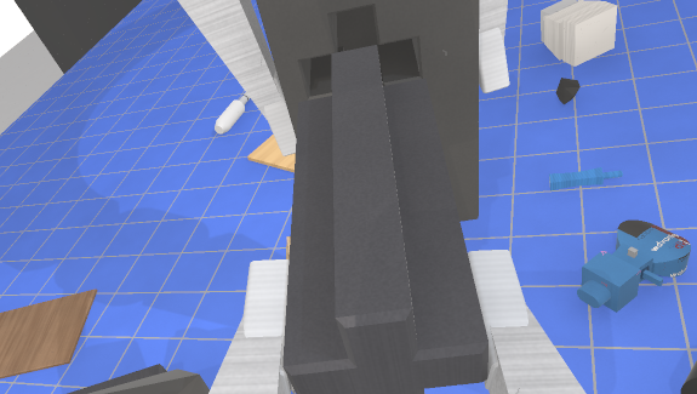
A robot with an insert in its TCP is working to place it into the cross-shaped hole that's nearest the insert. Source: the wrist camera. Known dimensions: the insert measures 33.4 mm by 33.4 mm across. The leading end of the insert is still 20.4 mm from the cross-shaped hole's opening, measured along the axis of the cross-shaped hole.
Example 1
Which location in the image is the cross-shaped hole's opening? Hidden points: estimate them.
[361, 69]
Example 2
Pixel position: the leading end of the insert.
[364, 107]
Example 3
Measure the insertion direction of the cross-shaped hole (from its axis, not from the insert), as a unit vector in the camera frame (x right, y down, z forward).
[-0.01, -0.76, 0.65]
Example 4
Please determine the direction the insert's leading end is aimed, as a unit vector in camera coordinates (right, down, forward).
[-0.01, -0.76, 0.65]
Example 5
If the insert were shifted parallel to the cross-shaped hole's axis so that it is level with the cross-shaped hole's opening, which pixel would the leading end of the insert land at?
[361, 69]
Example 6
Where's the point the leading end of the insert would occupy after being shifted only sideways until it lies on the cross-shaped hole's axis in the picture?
[364, 107]
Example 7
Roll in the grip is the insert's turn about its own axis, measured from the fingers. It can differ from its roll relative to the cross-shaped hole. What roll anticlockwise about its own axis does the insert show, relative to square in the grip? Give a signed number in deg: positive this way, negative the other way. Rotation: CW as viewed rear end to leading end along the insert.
+8
